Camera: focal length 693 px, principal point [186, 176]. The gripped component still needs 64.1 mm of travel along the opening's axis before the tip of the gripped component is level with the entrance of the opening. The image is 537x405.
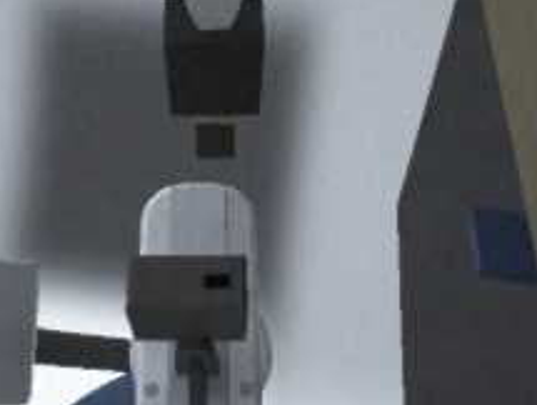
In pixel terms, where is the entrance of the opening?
[217, 281]
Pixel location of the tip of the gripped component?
[215, 151]
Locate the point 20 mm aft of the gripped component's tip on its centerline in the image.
[214, 76]
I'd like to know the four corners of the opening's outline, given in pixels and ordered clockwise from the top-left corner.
[203, 274], [231, 274], [231, 289], [203, 289]
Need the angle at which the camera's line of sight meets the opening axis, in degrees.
22.2
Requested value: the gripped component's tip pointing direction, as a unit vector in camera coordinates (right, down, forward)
[0.04, 0.51, 0.86]
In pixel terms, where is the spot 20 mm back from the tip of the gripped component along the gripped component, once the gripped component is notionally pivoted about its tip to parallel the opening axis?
[214, 76]
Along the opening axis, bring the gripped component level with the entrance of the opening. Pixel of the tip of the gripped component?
[217, 291]
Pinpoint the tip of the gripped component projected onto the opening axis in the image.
[215, 139]
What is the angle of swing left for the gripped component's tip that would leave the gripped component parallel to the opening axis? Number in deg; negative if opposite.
0.0
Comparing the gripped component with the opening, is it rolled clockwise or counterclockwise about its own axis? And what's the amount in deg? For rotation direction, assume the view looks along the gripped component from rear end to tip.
0.0°
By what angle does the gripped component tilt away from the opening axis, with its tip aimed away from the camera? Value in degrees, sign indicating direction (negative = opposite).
0.0
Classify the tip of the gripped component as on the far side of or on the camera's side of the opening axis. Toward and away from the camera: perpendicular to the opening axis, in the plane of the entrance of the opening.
camera's side
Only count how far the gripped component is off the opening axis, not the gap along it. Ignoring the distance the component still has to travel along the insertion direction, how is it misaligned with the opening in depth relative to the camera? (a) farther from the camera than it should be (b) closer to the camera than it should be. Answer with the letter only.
b
